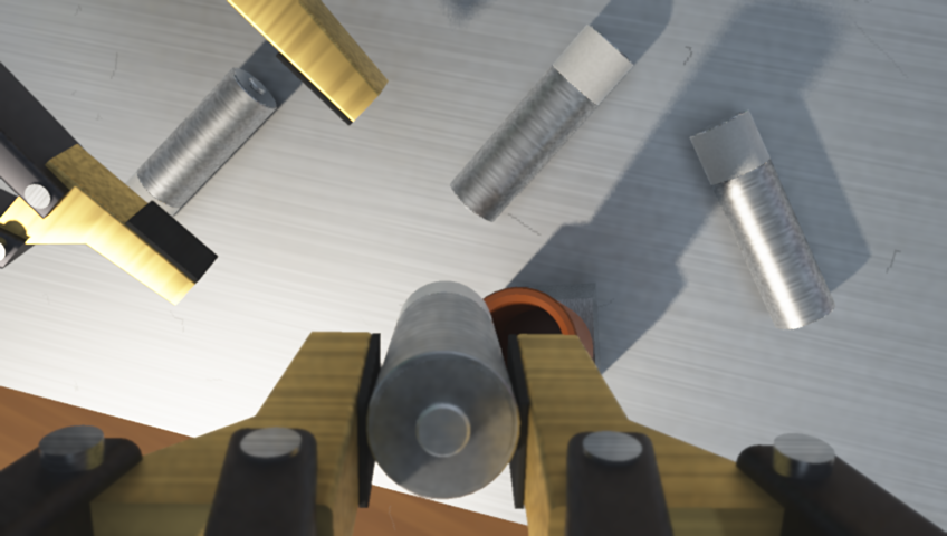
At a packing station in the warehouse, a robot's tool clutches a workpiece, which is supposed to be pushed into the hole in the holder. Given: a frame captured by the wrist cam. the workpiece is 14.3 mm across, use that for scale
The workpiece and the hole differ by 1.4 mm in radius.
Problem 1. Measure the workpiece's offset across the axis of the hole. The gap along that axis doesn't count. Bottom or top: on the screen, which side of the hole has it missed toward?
top
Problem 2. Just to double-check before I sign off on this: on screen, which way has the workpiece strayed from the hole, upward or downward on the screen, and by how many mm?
Upward, 3 mm
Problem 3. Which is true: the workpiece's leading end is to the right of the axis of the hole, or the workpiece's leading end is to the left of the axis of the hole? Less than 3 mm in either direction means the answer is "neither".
Left
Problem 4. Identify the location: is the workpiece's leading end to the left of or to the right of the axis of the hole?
Left
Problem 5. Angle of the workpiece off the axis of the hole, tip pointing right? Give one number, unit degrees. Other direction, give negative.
-13
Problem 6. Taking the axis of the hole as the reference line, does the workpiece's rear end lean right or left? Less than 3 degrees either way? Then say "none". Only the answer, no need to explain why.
Right
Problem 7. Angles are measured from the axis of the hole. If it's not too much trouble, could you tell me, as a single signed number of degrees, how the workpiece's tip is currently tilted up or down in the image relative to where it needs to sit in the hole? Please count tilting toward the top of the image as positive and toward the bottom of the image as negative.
+13°
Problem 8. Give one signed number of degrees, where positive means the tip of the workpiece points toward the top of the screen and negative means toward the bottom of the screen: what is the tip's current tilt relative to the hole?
13
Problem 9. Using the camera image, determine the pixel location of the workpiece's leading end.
x=444, y=327
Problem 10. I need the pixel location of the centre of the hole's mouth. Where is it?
x=517, y=347
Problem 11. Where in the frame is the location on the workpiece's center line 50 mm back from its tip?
x=443, y=427
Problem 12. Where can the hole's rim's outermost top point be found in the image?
x=517, y=300
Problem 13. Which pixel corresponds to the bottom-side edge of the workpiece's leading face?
x=444, y=373
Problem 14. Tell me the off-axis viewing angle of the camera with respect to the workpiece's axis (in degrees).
11 degrees
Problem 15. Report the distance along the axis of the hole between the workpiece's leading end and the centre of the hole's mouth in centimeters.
Unclear when looking along the axis: roughly 2.3 to 4 cm. A look from the side would settle it.
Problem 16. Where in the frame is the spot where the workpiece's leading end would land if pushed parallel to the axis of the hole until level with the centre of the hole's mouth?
x=483, y=333
